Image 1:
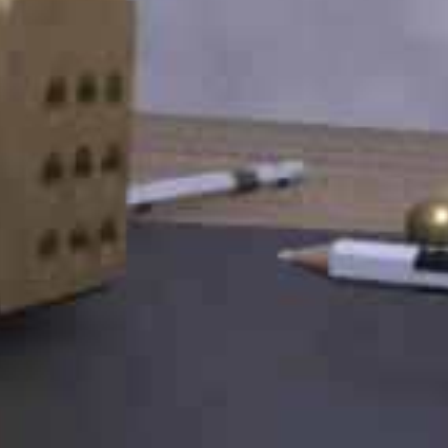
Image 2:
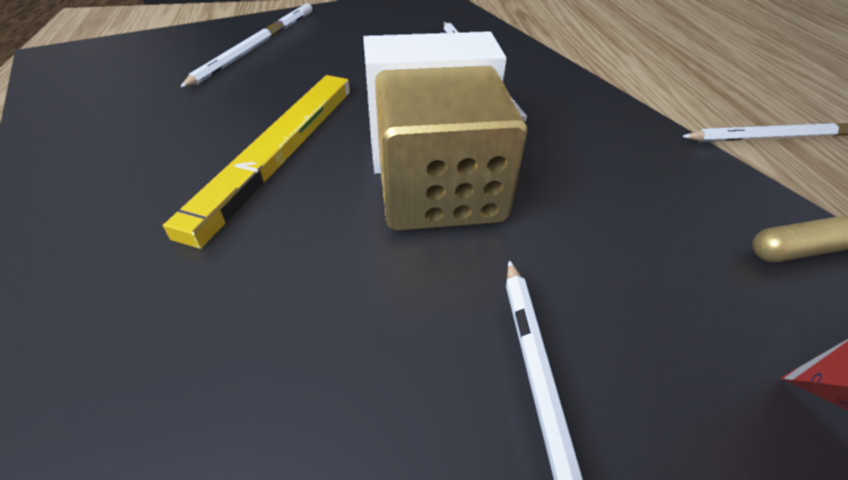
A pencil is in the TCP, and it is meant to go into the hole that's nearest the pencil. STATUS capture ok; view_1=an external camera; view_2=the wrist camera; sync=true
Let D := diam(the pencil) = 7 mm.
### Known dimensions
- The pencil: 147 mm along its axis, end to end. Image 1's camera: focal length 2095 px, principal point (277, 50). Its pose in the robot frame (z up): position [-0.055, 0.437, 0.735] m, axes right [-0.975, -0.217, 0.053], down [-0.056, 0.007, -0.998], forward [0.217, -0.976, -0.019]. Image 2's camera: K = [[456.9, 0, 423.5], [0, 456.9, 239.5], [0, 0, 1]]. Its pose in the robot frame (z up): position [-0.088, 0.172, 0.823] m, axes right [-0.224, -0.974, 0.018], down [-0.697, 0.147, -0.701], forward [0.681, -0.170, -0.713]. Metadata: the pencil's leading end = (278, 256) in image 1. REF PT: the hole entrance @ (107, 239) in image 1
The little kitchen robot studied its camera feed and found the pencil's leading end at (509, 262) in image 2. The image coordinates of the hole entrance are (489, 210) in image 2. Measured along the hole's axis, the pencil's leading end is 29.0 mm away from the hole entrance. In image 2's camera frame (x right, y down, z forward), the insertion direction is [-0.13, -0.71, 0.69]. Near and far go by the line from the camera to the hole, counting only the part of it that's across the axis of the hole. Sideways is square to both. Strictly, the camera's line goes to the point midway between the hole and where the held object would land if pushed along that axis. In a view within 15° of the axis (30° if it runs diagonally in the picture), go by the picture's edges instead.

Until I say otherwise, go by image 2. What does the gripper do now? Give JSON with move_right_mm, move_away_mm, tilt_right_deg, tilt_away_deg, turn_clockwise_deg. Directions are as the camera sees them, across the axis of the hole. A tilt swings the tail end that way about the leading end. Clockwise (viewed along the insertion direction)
{"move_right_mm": -0.7, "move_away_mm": -0.5, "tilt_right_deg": 3, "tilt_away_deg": 1, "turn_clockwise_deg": 0}
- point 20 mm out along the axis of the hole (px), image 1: (223, 250)
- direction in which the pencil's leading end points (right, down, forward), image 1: [-0.93, -0.05, 0.37]
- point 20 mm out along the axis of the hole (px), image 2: (501, 244)
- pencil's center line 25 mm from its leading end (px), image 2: (524, 317)
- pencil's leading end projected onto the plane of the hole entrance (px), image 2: (491, 210)
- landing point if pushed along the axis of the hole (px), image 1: (108, 240)
